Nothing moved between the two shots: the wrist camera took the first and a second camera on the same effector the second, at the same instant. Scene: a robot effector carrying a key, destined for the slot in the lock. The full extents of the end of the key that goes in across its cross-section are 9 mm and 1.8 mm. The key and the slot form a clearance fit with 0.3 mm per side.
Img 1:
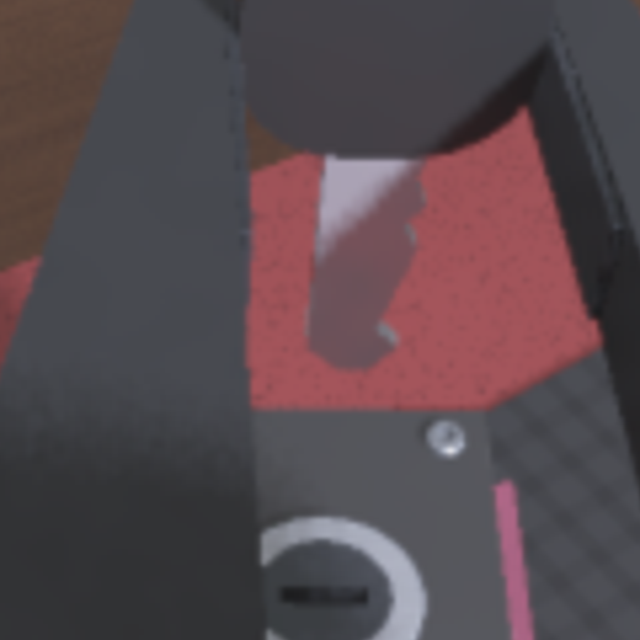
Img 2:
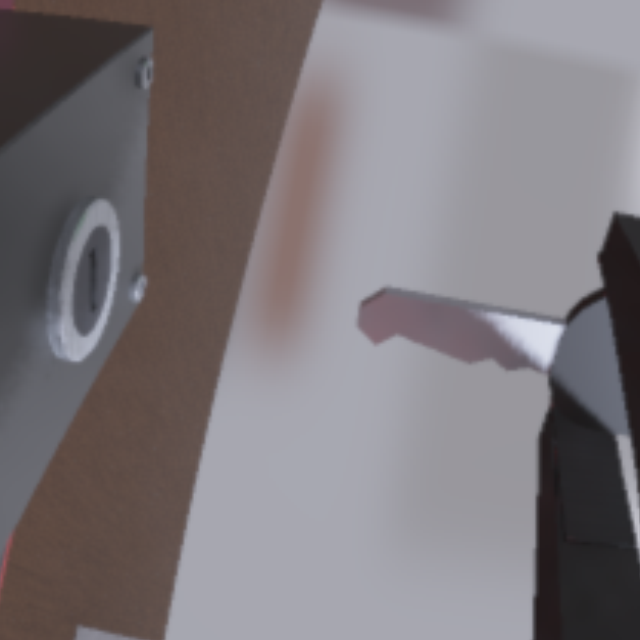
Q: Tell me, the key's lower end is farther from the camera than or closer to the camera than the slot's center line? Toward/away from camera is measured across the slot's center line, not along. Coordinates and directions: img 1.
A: Farther
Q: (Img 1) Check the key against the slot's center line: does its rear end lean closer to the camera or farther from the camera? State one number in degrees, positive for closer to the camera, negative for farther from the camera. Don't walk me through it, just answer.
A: 0
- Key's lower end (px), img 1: (352, 362)
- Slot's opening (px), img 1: (324, 595)
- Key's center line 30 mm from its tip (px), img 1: (384, 115)
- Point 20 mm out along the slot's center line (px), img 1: (341, 488)
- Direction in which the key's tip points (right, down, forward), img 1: [0.00, 0.81, 0.59]
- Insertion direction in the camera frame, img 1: [0.00, 0.81, 0.59]
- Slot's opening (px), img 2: (92, 280)
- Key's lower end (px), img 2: (358, 313)
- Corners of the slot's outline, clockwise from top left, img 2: (95, 245), (96, 306), (90, 315), (89, 253)
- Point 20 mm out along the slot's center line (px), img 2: (236, 307)
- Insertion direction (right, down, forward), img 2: [-0.98, -0.17, -0.10]
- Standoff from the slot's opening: 36 mm
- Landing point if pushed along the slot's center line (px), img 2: (100, 267)
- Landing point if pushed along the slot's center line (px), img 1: (321, 572)
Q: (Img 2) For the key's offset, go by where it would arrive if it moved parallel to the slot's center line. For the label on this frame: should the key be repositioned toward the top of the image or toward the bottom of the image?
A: Bottom
